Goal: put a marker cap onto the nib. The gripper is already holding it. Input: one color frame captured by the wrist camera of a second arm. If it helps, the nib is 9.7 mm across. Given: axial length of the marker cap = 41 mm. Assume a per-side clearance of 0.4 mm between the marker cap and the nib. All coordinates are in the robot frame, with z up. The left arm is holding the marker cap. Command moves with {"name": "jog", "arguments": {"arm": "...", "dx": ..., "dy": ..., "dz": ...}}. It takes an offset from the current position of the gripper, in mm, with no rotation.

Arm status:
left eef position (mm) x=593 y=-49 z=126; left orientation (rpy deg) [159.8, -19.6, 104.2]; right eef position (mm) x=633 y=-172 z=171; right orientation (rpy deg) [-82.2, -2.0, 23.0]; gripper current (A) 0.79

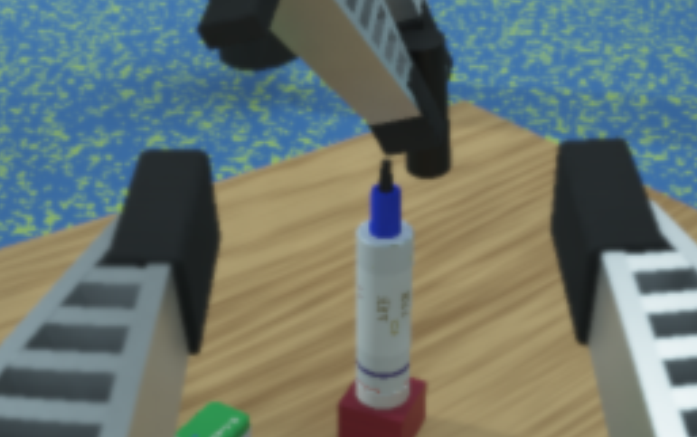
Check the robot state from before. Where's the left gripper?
x=593 y=-49 z=126
